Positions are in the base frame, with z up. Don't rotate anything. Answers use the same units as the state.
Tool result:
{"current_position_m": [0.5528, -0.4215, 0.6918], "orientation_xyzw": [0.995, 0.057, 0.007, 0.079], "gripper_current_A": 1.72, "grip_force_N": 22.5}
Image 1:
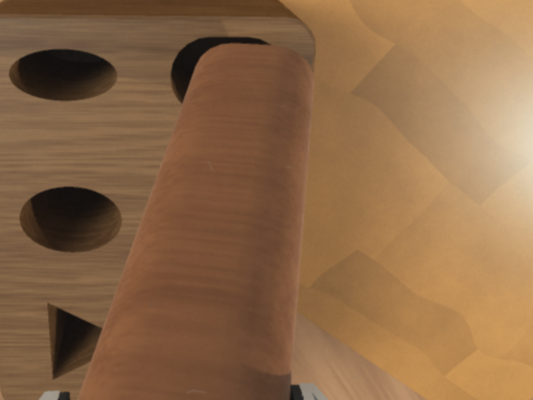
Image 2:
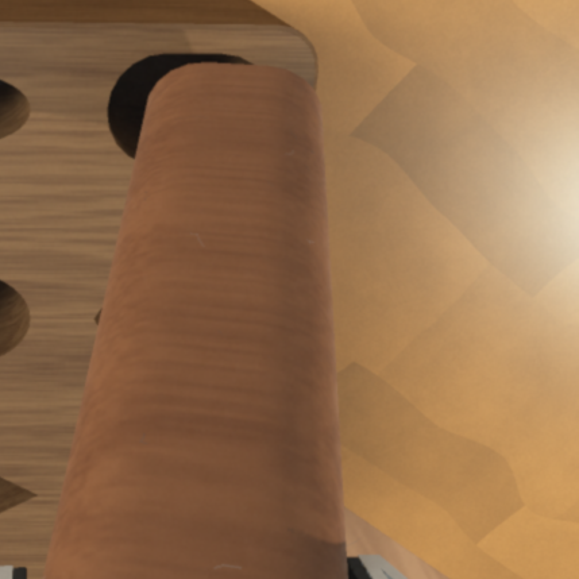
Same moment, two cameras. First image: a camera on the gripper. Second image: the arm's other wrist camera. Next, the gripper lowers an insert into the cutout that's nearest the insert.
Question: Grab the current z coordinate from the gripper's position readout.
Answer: 0.6918
